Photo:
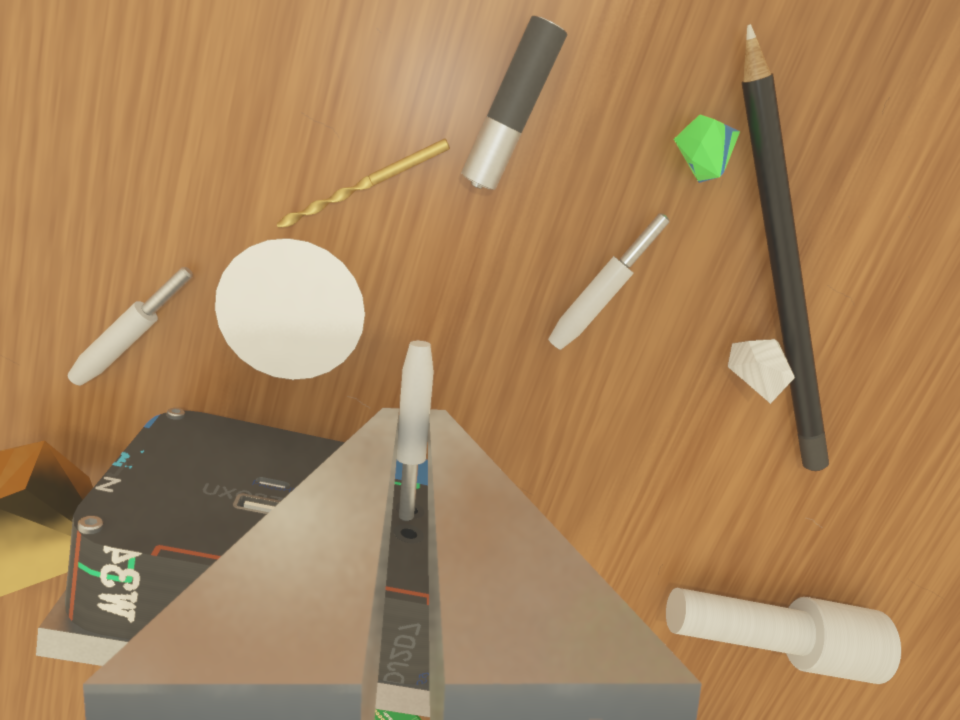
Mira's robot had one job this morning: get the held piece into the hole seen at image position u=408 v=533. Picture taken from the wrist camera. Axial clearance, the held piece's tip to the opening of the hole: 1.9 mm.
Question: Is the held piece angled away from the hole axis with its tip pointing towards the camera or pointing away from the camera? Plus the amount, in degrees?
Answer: towards, 0.5 degrees
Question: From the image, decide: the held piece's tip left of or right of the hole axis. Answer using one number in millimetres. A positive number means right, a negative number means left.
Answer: -1.8
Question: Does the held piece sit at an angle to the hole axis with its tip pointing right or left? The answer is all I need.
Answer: right
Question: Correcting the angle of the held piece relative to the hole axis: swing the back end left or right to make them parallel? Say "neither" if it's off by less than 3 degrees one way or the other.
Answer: right
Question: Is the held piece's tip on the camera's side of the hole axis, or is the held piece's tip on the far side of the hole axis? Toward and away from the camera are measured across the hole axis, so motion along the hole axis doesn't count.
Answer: far side
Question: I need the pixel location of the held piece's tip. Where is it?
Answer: (406, 518)
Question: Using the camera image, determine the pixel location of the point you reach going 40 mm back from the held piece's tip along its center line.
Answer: (417, 378)
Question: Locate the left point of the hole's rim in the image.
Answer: (400, 531)
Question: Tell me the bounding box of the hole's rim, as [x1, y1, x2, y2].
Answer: [400, 528, 417, 539]
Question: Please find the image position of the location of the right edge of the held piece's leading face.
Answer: (411, 518)
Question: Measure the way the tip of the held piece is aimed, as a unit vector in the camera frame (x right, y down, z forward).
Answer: [-0.10, 0.94, 0.32]
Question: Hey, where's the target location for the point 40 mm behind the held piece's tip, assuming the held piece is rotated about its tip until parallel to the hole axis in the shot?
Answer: (443, 384)
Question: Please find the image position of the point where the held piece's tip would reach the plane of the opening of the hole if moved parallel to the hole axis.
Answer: (404, 524)
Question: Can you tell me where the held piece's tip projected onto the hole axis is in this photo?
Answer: (410, 527)
